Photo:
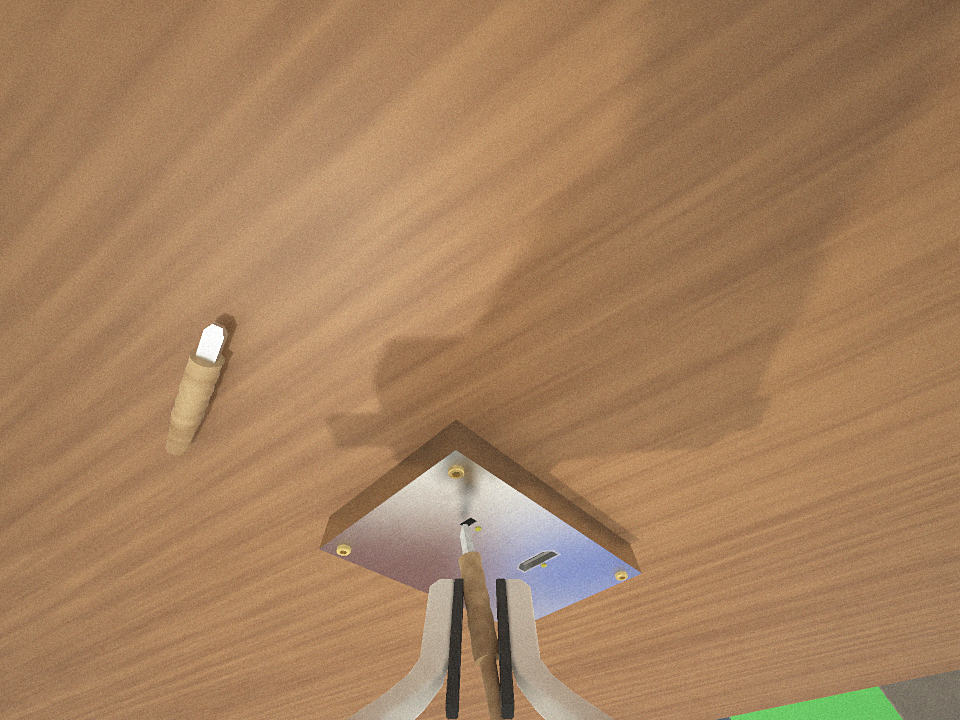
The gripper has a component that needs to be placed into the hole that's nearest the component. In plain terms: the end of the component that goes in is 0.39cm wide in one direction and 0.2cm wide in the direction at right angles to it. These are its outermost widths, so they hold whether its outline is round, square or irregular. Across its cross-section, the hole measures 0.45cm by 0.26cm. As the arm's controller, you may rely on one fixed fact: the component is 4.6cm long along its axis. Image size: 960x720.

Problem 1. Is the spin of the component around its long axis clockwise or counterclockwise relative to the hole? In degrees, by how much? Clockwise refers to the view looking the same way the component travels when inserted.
Hard to tell from this view: probably between 19 deg counterclockwise and 50 deg counterclockwise. A closer look or another angle would help.

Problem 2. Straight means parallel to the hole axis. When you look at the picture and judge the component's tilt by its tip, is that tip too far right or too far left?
The tip is too far left.

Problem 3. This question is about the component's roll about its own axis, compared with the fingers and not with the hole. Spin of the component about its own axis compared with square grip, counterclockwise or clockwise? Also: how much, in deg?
Hard to tell from this view: probably between 34 deg clockwise and 3 deg clockwise. I'd look again from closer, or from another side.

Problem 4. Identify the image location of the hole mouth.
[468, 522]

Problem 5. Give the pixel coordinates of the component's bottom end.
[463, 525]

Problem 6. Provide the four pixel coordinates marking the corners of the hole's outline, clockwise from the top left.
[459, 524], [470, 517], [476, 521], [465, 527]

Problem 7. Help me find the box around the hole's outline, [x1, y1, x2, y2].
[459, 517, 476, 527]

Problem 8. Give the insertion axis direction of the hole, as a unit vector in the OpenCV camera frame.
[-0.05, -0.55, 0.83]

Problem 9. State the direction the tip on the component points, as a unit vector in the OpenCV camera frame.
[-0.20, -0.53, 0.83]

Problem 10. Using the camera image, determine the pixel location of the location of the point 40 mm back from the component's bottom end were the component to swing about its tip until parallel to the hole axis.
[466, 708]

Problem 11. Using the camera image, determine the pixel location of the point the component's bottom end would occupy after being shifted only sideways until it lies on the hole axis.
[468, 526]

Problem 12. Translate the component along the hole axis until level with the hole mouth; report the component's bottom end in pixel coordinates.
[463, 521]

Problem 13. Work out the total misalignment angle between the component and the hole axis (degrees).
9 deg

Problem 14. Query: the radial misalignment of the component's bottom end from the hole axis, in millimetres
1.5 mm
